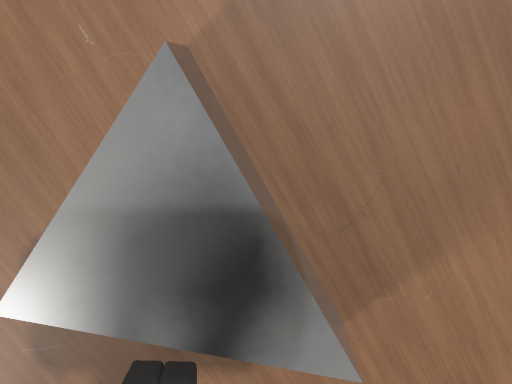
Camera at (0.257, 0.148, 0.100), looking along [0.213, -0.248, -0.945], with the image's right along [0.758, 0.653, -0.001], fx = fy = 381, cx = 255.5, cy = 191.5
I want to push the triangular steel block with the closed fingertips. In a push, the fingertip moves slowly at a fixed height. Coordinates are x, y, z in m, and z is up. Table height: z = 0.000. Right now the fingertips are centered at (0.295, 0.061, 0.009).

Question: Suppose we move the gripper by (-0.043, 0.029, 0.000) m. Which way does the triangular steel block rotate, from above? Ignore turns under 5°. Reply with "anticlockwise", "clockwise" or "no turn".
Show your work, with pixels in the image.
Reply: The push goes from (165, 375) to (97, 221).
In the image, it goes mostly up.
The center of mass is at (187, 242). Projected to the push's height, it's at (189, 237).
The push's line passes left of the center of mass.
Pushing up, left of the center of mass, turns it clockwise.
Answer: clockwise
